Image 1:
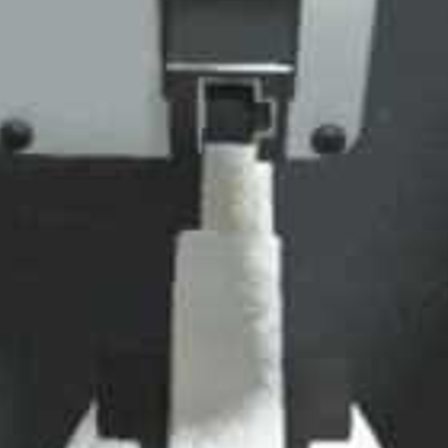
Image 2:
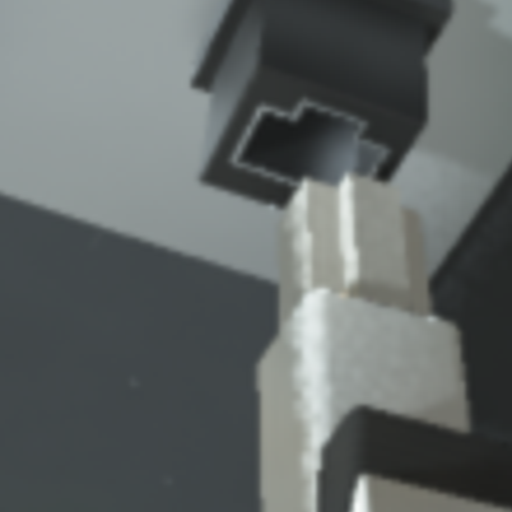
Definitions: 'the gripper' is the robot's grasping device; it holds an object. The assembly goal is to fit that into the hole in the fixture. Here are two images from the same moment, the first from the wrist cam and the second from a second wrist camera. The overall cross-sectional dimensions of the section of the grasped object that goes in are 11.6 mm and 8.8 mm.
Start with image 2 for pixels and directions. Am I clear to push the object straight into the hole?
Not yet. Tilt the object's back end 5 degrees to the left, pivoting on its tip. Twist it 2 degrees anticlockwise, as seen from its back end. Move the object 4.0 mm to the left and 1.4 mm nearer to the camera. Then push it straight in.
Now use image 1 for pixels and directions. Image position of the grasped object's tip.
[228, 172]
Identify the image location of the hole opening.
[228, 116]
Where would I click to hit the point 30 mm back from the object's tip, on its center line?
[225, 367]
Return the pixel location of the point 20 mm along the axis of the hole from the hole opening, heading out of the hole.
[226, 224]
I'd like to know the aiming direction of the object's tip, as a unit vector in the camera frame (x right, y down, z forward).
[-0.01, -0.73, 0.68]
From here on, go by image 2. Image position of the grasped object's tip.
[348, 216]
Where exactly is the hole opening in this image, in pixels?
[309, 155]
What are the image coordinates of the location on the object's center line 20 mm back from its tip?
[360, 390]
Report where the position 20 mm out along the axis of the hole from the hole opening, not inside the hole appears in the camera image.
[297, 313]
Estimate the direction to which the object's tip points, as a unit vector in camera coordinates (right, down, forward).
[-0.09, -0.70, 0.71]
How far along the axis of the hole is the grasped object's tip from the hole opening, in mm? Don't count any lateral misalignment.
6.4 mm
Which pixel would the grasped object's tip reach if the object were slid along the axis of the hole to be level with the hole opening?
[350, 169]
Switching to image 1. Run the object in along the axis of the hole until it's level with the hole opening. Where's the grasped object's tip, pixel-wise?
[228, 139]
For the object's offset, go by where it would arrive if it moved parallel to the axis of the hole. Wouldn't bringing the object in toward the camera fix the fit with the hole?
Yes
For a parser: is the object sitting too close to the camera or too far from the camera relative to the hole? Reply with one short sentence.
It is too far from the camera.
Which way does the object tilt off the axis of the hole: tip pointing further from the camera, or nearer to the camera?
Nearer
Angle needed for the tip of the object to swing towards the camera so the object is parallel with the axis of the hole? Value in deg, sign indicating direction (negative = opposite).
-5
